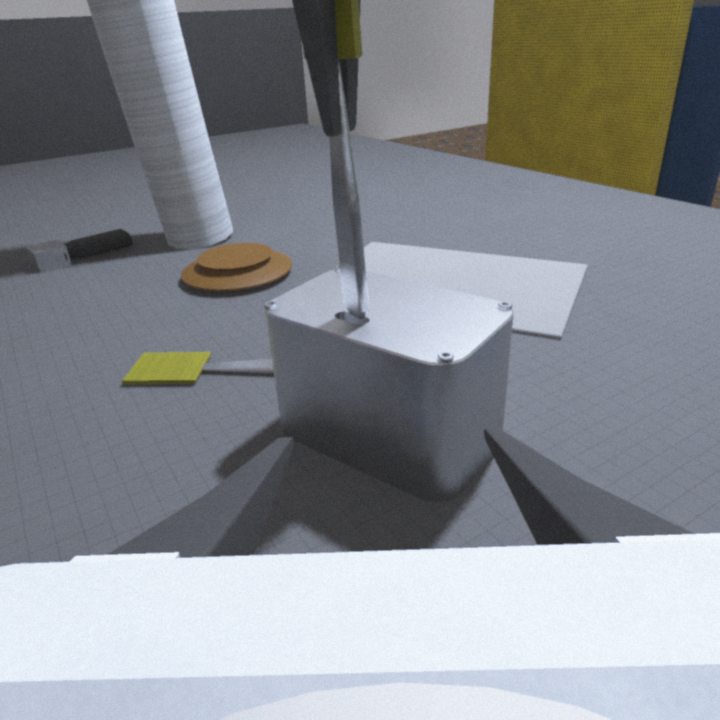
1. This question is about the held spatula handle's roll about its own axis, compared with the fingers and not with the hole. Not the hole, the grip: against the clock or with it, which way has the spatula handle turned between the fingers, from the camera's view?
with
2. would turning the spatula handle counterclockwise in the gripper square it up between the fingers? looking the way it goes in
yes
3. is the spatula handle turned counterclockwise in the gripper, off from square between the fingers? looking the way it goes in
no
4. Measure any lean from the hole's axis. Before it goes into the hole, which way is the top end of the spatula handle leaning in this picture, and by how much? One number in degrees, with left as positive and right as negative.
2°
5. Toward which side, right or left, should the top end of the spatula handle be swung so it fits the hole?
right
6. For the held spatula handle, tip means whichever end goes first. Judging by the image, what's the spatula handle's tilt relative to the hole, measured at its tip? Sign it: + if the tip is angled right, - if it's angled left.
2°
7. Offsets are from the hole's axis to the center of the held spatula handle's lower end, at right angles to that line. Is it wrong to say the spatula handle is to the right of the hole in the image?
No
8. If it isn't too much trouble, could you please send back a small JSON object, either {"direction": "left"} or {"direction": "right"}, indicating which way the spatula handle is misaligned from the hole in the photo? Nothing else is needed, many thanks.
{"direction": "right"}
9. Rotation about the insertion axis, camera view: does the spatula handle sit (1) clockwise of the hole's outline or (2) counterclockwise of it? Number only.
1
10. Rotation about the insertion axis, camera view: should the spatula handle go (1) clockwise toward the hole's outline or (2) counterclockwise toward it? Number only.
2
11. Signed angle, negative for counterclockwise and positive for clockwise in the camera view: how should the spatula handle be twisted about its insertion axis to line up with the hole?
-18°
